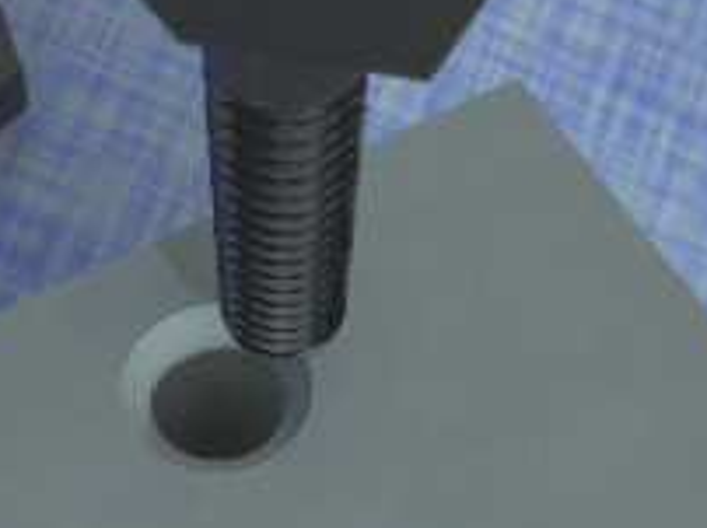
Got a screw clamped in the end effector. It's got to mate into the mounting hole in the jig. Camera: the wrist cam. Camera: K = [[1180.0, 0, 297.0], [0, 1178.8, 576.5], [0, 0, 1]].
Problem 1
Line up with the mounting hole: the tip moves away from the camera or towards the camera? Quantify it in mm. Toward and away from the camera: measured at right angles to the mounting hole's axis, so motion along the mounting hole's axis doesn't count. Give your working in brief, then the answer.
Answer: Tip at (282, 308), mounting hole at (217, 386)
Gap along the axis ≈ 1.9 mm
Pushed straight in, it lands at (282, 322)
Its miss has a component of 61.8 px away from the camera
Scale that way ≈ 11.06 px/mm
Offset = 61.8 / 11.06 = 5.6 mm
Answer: towards, 5.6 mm

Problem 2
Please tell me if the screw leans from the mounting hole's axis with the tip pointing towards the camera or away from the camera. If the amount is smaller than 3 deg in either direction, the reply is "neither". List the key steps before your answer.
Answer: If it were straight, the screw would be seen about 34° from end-on
It's seen about 34° from end-on
Its back end leans 34 - 34 = 0°
Answer: neither
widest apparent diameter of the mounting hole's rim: 140 px
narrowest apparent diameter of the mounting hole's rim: 121 px
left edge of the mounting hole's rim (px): (147, 388)
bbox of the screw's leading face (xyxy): [221, 257, 344, 362]
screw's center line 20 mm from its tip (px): (285, 122)
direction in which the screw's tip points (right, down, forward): [-0.02, 0.36, 0.93]
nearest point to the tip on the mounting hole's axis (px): (215, 373)
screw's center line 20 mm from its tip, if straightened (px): (285, 123)
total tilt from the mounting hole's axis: 0 deg
